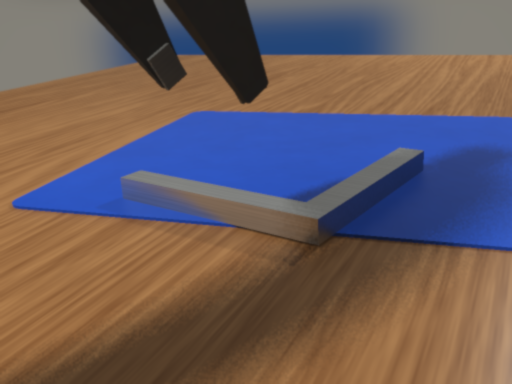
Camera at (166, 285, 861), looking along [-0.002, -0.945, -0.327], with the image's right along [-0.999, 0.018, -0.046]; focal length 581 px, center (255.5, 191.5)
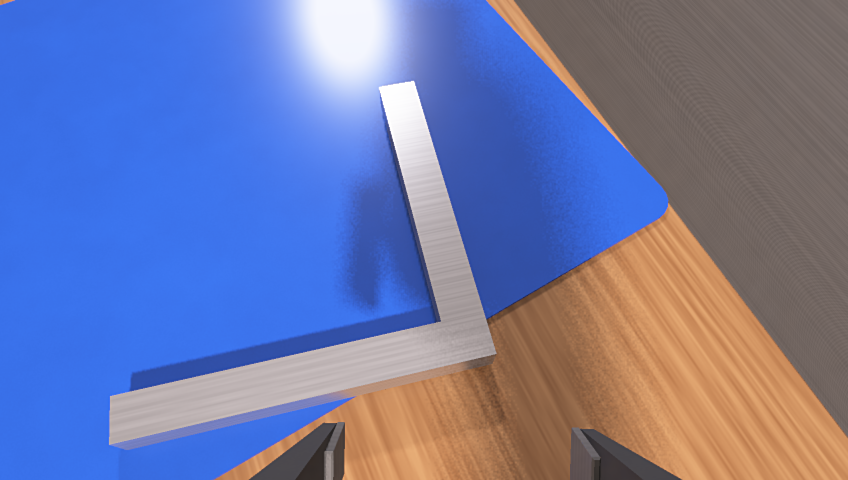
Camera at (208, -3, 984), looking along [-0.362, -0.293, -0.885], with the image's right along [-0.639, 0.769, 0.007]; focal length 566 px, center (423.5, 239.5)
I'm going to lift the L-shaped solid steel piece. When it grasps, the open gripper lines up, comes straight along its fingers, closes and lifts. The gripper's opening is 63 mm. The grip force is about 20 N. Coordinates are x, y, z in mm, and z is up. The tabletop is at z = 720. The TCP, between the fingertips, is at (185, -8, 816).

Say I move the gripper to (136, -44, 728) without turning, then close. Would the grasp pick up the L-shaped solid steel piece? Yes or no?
No

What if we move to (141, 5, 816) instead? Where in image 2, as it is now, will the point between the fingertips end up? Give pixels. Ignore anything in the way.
(583, 362)

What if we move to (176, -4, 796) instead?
(481, 445)

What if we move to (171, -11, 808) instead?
(478, 410)

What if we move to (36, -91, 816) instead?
(522, 26)

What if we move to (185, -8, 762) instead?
(450, 472)

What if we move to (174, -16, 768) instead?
(451, 429)

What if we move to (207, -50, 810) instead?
(299, 419)
